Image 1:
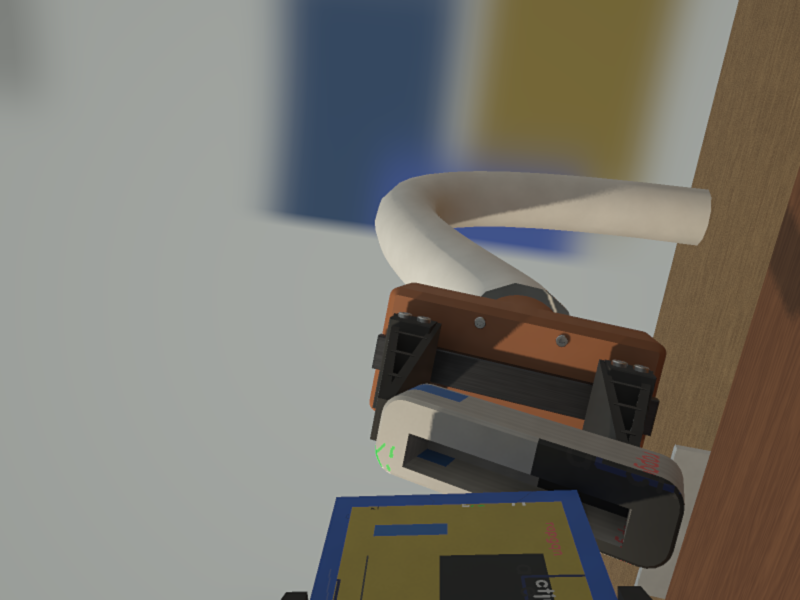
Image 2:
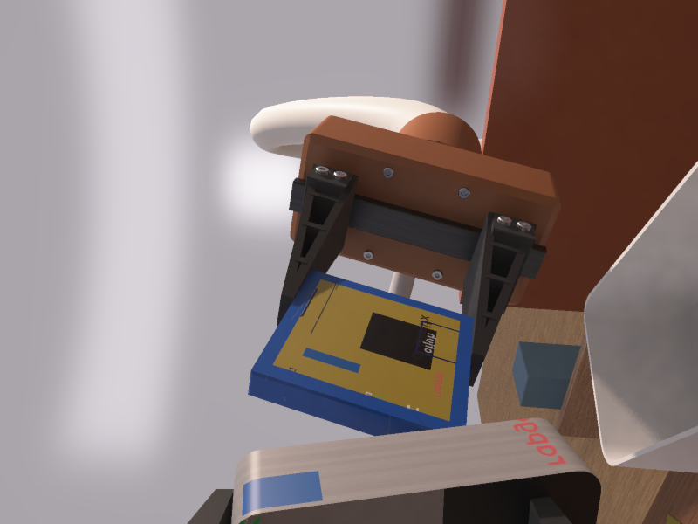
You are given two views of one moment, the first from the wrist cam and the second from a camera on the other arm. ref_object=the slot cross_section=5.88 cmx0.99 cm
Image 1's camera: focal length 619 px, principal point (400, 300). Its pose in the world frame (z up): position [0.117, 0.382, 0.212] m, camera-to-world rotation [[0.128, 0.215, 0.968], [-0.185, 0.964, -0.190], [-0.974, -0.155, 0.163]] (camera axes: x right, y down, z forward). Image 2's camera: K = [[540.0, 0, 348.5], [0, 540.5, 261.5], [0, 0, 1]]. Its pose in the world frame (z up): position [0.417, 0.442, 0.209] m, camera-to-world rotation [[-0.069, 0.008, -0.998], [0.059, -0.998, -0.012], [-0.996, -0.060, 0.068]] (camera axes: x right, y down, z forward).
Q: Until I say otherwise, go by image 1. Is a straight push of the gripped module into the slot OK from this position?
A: Not yet. Tilt the gripped module's tail end 20° to the left and 14° toward the top of the picture, pivoting on its leading end. Turn it 13° clockwise, as seen from its tail end. Shift the gripped module 9.8 mm to the right and 2.4 mm toward the top of the picture. Then guide it straight in.
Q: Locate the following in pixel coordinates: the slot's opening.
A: (508, 486)
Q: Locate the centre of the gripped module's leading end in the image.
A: (455, 507)
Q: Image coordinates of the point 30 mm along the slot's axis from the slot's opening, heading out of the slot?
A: (473, 531)
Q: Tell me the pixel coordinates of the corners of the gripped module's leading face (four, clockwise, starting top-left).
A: (339, 497), (573, 490), (573, 518), (342, 524)
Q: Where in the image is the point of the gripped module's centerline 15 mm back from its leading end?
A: (457, 549)
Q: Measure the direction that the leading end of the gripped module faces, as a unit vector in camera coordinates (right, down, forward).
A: [0.05, -0.29, 0.96]
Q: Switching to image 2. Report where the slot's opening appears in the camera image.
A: (397, 460)
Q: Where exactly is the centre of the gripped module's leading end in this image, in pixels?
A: (351, 417)
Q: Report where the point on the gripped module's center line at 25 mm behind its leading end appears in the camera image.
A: (371, 358)
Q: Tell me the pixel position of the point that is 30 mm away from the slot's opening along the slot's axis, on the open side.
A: (373, 393)
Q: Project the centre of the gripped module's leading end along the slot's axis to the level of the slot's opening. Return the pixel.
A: (360, 449)
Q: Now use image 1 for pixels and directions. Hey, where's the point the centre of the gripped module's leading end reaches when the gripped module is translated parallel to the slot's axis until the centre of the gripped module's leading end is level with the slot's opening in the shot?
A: (471, 490)
